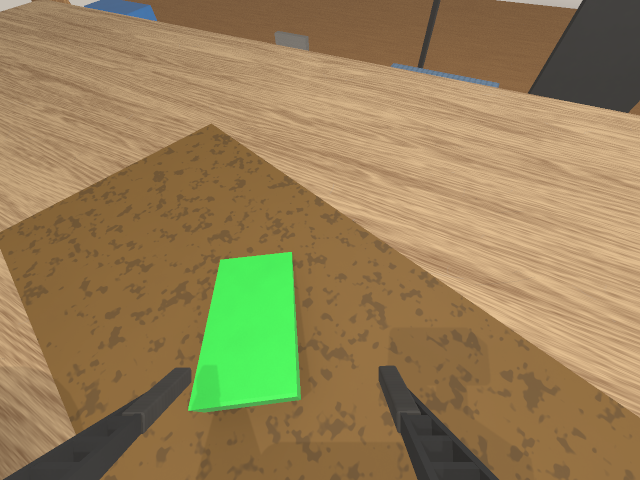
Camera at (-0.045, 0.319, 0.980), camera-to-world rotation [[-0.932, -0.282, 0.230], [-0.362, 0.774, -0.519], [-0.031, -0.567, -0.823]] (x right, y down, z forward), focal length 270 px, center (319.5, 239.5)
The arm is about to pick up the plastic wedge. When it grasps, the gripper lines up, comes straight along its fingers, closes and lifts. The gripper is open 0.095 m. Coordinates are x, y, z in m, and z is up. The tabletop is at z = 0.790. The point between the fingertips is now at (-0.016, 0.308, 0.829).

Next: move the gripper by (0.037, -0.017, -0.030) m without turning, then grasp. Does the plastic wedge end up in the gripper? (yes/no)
yes

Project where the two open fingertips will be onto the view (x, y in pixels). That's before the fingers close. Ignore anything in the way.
(180, 333) and (322, 331)

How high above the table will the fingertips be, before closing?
0.009 m

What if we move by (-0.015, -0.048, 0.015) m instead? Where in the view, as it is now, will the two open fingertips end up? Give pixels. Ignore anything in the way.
(256, 290) and (432, 287)

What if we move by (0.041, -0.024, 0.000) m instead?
(159, 305) and (319, 303)

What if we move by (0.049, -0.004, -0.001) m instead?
(125, 333) and (293, 331)

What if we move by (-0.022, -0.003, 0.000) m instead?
(231, 387) and (423, 385)
